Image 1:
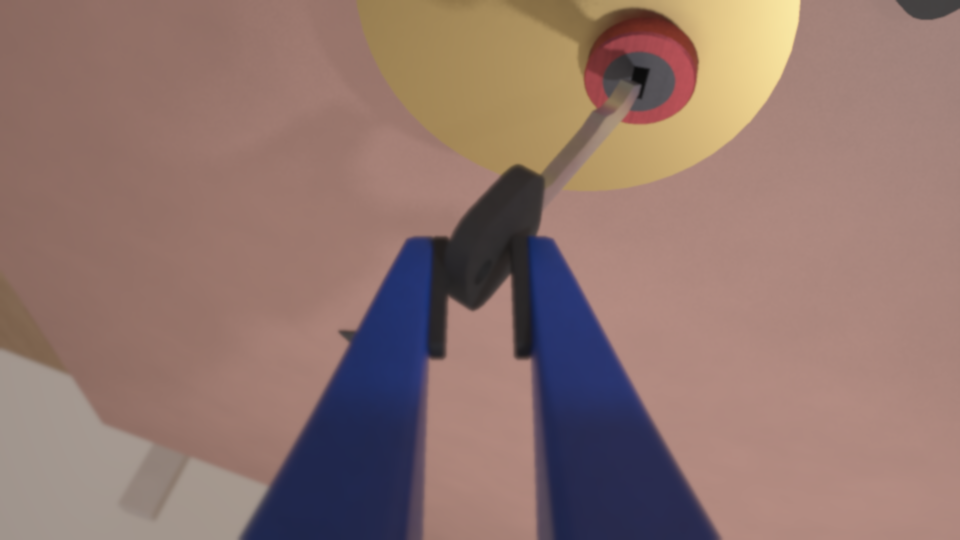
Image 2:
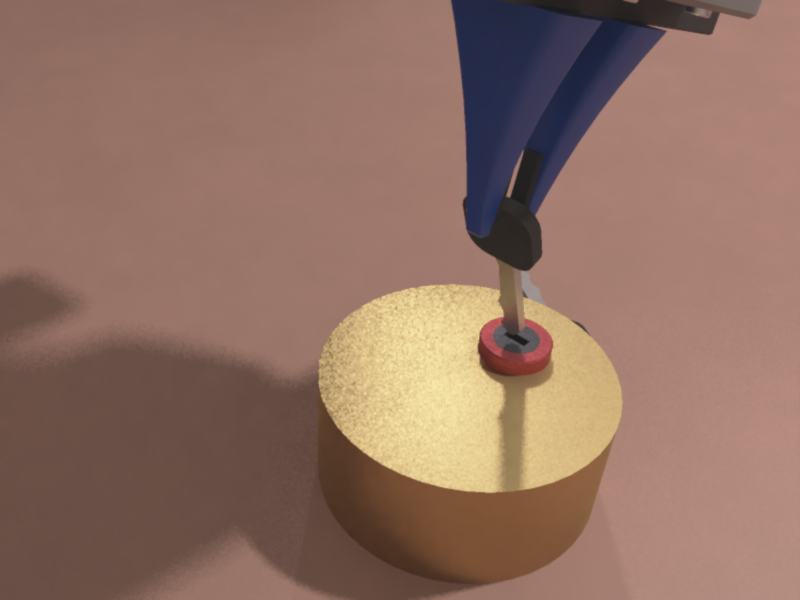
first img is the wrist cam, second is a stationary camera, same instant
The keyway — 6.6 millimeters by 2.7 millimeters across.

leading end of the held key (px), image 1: (633, 86)
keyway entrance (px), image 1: (638, 82)
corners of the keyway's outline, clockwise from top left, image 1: (634, 65), (650, 68), (641, 99), (626, 96)
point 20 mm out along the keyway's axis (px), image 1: (622, 163)
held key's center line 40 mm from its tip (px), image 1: (496, 240)
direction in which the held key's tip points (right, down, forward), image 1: [0.60, -0.68, 0.44]
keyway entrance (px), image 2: (516, 338)
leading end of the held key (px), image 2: (513, 330)
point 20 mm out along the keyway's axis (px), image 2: (528, 275)
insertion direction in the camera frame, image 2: [-0.06, 0.80, 0.60]
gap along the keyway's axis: 3 mm
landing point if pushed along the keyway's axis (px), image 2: (511, 337)
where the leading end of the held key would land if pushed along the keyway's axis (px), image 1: (634, 77)

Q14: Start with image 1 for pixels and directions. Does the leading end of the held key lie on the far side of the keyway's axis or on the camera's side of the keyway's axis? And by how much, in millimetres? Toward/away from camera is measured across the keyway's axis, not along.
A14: camera's side, 1 mm

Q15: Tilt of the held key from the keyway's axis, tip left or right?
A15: right

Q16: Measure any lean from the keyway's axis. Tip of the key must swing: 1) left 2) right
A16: 1

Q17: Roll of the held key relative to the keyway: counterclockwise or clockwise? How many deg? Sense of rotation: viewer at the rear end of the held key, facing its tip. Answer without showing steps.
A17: 0 degrees

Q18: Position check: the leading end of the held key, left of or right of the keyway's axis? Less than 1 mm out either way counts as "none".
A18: none

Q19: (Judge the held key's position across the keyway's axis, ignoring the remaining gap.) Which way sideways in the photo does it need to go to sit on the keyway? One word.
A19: right
